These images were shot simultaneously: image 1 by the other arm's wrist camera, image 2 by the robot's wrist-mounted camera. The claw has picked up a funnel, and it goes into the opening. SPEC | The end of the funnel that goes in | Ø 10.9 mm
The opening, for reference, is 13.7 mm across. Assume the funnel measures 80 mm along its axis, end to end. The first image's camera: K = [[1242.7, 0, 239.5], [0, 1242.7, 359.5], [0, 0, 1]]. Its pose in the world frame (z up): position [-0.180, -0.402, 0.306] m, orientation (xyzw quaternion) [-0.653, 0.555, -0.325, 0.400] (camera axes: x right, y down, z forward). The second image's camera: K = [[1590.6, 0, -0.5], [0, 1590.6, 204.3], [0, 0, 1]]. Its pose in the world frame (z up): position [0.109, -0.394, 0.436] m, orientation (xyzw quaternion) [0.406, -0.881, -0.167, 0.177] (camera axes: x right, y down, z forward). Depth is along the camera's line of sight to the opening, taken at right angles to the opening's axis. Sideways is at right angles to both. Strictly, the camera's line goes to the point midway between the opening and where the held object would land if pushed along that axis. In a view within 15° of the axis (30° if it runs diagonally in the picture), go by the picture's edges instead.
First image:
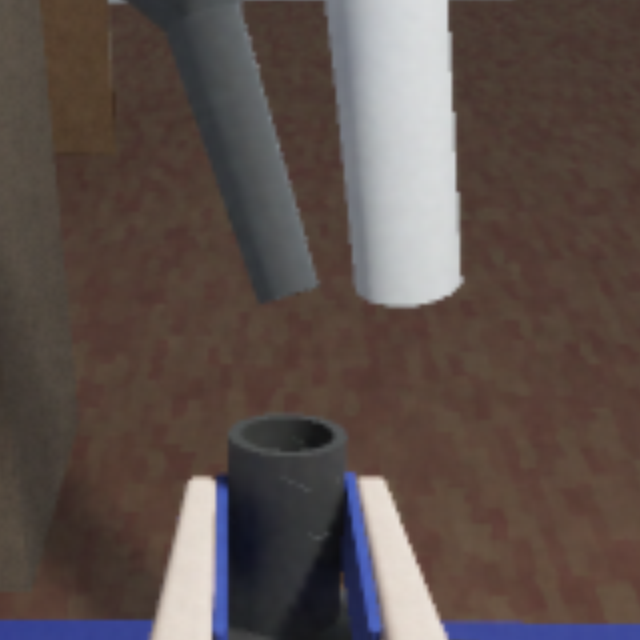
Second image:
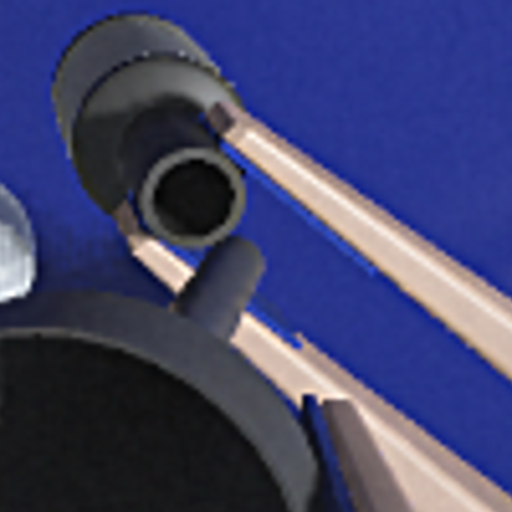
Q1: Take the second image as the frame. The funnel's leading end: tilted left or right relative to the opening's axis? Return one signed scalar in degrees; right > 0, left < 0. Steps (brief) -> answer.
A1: Leading end at [235, 262]
50 mm back along its center line: [147, 414]
If it were straight, that would be at [318, 403]
The difference has a component of 154.8 px left
At about 8.15 px/mm, that's 154.8 / 8.15 = 19.0 mm
Its rear end leans asin(19.0 / 50) = 22° that way, so its leading end points right
=> 22
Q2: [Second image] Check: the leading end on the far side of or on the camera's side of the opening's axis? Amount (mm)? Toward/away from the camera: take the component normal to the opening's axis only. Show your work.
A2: The second image: leading end at [235, 262], opening at [193, 199]
The first image: leading end at [288, 296], opening at [287, 434]
Let g be the gap along the axis, d the offset away from the second image's camera, and s the offset to the right in the second image
s ≈ 0.8 mm
In the second image it looks 11.5 mm out along the axis: 0.35 g + 0.94 d = 11.5
In the first image it looks 18.9 mm out along the axis: 0.93 g - 0.34 d - 0.1 s = 18.9
Solving: g = 21.9 mm, d = 4.1 mm
=> 4.1 mm to the far side
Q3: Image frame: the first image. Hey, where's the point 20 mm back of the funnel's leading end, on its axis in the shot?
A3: [245, 156]
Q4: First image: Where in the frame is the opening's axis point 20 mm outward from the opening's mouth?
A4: [291, 301]
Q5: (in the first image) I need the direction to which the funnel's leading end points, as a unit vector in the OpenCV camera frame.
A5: [0.30, 0.95, 0.02]
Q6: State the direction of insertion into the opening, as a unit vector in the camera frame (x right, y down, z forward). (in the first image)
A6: [-0.01, 0.95, 0.30]
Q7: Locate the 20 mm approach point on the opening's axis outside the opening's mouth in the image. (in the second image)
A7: [216, 239]
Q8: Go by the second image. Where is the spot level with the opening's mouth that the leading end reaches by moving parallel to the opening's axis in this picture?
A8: [209, 216]
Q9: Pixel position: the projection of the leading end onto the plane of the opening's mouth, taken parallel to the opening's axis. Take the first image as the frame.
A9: [284, 444]
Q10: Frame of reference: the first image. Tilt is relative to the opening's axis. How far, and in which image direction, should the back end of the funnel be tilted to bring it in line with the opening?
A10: 19° to the right
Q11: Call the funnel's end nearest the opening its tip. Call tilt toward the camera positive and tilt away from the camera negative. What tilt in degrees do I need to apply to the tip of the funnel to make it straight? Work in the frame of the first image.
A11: -15°
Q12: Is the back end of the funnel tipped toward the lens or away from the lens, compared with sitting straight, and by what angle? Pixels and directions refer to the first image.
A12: Away from the lens, 15°
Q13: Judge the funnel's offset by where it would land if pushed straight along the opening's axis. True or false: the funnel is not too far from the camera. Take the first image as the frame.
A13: True
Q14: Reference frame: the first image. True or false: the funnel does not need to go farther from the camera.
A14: False
